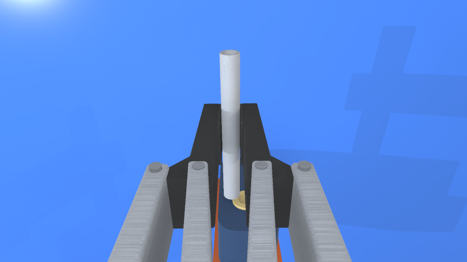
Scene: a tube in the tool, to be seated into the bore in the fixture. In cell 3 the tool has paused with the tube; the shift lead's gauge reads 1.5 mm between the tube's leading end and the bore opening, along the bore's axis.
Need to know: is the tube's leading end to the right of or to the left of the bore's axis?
Left
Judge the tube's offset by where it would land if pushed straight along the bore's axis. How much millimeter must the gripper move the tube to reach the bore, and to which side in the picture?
8.5 mm to the right
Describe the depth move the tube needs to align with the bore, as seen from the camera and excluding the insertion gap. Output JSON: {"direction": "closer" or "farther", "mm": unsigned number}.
{"direction": "closer", "mm": 2.2}
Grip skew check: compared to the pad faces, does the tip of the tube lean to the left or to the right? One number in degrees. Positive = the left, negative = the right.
0
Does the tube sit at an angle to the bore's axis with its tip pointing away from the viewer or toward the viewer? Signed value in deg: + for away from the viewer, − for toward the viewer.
2
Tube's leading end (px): [231, 194]
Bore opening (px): [246, 198]
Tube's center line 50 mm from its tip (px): [230, 118]
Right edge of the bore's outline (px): [254, 199]
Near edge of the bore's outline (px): [246, 204]
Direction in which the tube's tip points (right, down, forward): [0.01, 0.87, 0.49]
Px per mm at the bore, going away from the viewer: 1.1
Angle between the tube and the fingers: 90°
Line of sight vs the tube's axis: 49°
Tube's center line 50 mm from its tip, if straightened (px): [232, 116]
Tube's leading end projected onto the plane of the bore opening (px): [231, 196]
